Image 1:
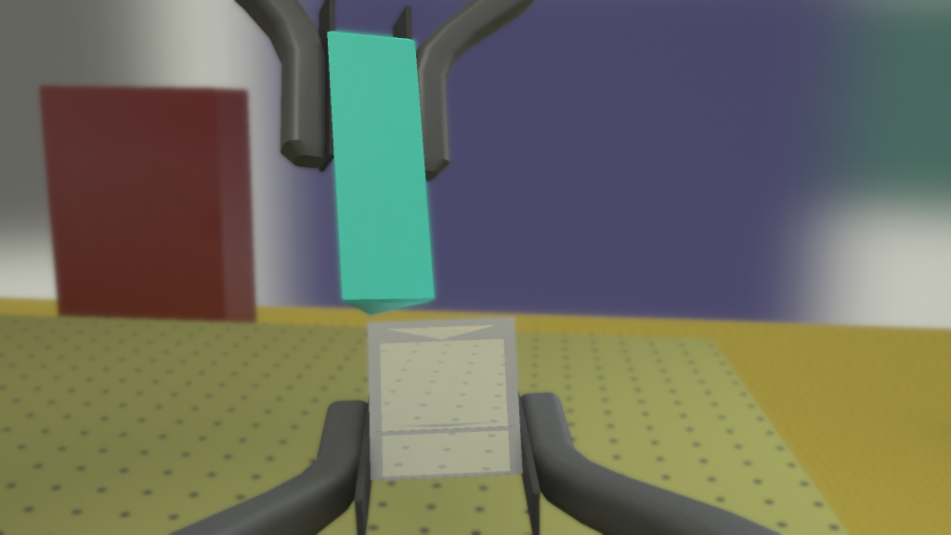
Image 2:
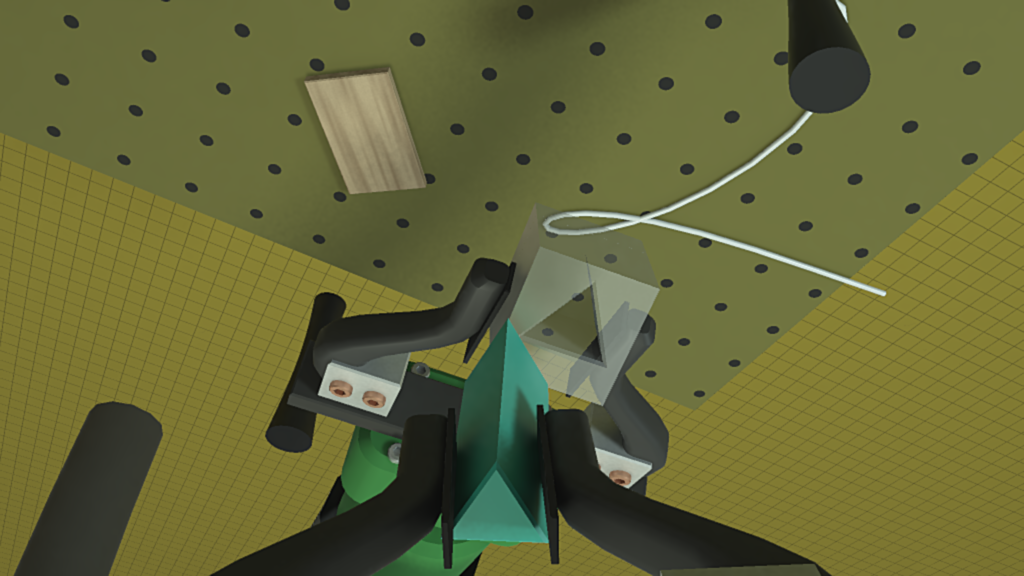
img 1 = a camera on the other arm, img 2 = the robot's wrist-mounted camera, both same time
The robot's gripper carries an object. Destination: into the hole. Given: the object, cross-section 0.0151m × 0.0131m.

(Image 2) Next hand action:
Tilt the object's tail end 2° to the right, pivoting on its tip. Roll it 20° clockwise, as seen from its tail end. Move the object 12.3 mm to the right and 3.6 mm nearer to the camera. Then guide it straight in.

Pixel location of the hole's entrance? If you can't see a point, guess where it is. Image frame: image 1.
x=441, y=331

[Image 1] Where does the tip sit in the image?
x=382, y=307

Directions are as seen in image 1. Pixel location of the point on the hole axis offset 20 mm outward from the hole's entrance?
x=437, y=218

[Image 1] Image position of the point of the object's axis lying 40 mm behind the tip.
x=367, y=76

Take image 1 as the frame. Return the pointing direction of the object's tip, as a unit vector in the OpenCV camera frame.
[0.08, 0.98, -0.20]

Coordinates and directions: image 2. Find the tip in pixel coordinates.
x=507, y=360

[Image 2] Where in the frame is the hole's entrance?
x=572, y=329

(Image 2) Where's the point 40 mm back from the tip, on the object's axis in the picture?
x=497, y=492

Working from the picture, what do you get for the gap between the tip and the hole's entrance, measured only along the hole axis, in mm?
3.1 mm

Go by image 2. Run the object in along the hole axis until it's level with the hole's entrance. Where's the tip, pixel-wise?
x=507, y=352

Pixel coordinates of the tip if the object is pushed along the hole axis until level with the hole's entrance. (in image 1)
x=382, y=326

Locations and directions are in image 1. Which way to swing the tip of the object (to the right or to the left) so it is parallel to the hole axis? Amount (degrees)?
left, 2°

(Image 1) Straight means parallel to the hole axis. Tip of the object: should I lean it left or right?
Left.
